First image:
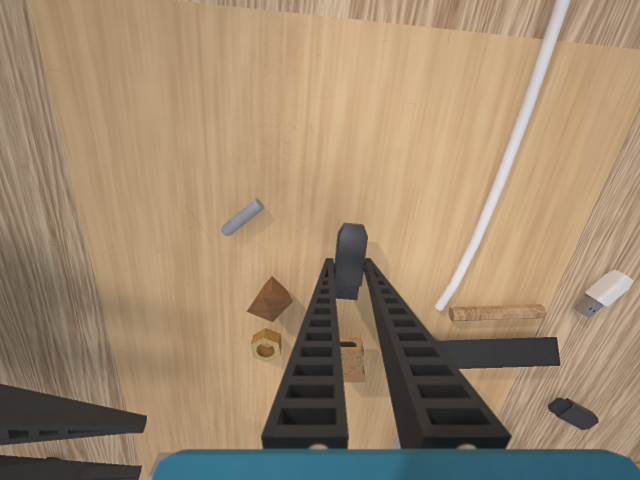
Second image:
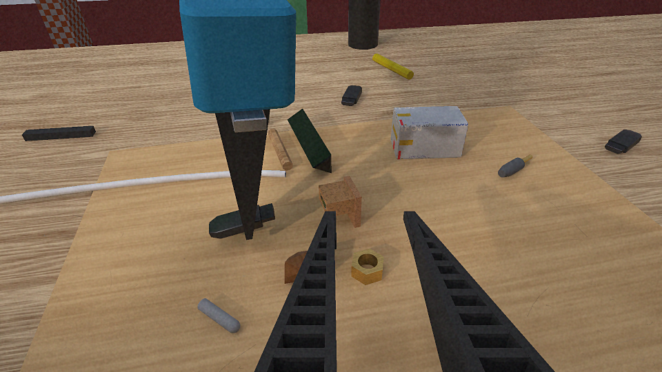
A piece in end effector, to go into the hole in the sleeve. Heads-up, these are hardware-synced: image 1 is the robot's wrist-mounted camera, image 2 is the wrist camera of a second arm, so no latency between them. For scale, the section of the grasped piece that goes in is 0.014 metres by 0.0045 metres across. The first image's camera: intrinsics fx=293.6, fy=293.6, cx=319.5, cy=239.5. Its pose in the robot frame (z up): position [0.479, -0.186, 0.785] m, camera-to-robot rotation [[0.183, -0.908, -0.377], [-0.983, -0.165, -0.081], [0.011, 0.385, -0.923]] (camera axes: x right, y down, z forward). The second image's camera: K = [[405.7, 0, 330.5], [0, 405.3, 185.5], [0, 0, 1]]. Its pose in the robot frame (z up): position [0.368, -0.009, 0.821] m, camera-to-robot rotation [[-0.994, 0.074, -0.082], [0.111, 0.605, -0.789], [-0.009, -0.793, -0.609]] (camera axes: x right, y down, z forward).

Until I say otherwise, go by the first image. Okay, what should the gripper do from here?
Swing the piece's tail end 4° left and 11° towards the camera, pivoting on its leading end. Move the piece 1.4 mm right and 0.6 mm away from the camera. Then guide it straight in.
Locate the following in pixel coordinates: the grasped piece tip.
(345, 298)
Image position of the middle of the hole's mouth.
(345, 344)
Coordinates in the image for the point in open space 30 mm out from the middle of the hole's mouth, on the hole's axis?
(347, 305)
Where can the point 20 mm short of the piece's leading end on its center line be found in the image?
(348, 265)
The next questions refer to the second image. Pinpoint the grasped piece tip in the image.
(273, 212)
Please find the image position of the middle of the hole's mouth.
(323, 201)
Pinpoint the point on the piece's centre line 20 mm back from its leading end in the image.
(245, 219)
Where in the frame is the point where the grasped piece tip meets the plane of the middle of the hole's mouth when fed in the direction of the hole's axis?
(323, 202)
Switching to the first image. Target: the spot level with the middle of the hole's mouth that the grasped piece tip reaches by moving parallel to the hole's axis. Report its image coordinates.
(343, 344)
